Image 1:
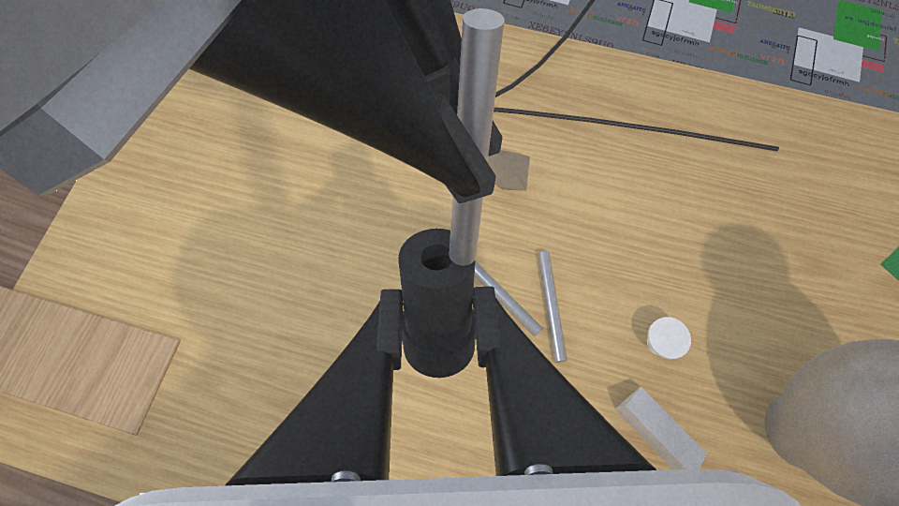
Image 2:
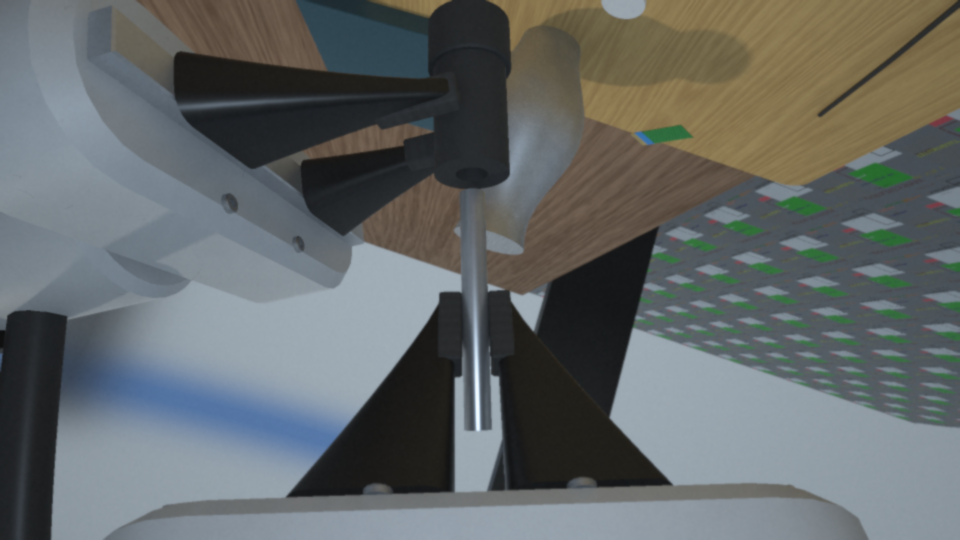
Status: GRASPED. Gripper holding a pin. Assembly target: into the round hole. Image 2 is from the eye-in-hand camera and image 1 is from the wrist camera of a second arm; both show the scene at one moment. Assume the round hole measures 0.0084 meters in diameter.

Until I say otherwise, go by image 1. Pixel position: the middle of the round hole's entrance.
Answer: (436, 257)
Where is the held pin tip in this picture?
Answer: (462, 254)
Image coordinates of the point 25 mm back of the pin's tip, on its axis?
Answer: (469, 181)
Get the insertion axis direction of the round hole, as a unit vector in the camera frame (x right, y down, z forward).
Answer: [0.00, 0.63, 0.77]
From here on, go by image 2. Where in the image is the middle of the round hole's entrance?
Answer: (472, 174)
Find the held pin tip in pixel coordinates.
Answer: (472, 193)
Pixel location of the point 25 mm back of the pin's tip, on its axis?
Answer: (474, 284)
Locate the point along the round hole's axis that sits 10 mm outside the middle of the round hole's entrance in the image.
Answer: (472, 211)
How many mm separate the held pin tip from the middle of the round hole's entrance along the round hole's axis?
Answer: 2.4 mm
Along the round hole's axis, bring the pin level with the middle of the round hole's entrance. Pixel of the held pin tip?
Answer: (472, 184)
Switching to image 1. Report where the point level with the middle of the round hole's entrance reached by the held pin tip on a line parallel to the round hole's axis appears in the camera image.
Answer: (462, 260)
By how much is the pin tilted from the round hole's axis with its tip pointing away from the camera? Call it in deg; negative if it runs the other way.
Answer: 0
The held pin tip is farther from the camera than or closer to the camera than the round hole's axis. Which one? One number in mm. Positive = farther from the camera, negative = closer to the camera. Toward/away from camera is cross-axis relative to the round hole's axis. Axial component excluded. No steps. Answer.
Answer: -1.1
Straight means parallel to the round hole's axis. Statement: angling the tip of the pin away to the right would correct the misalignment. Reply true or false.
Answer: true
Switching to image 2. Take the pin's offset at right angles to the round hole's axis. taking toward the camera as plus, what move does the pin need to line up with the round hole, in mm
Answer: +6.6 mm
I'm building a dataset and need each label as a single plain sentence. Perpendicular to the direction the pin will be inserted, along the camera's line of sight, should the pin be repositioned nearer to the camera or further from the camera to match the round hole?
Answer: It should be repositioned nearer to the camera.
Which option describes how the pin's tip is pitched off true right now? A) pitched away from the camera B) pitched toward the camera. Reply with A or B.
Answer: B
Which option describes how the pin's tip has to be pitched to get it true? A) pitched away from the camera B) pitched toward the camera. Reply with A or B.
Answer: A
